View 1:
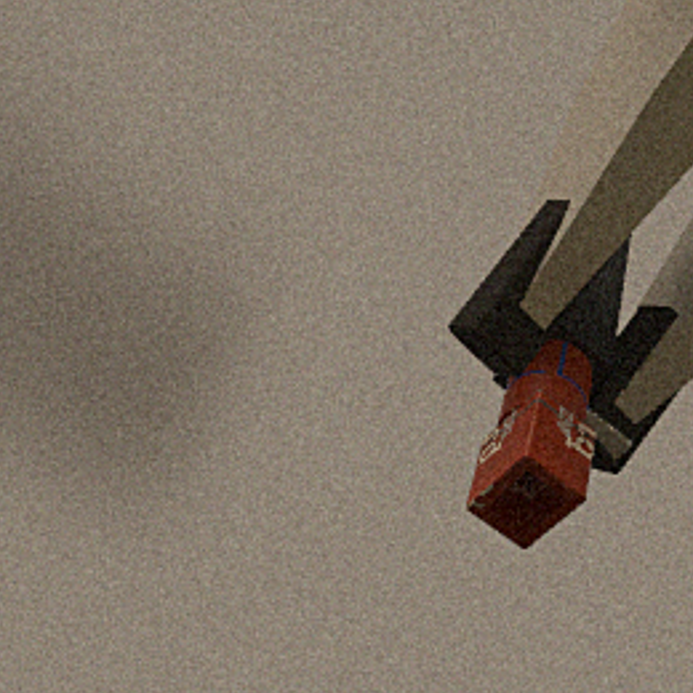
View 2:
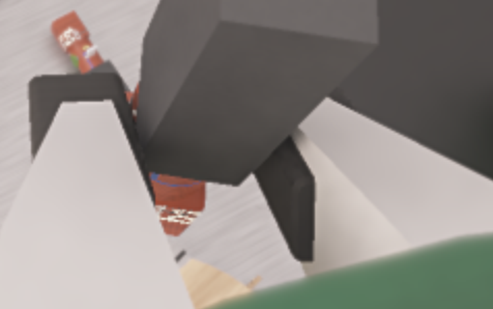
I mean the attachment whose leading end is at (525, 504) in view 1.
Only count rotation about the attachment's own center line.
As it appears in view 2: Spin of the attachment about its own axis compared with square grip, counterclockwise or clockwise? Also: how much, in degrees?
Clockwise, 11°
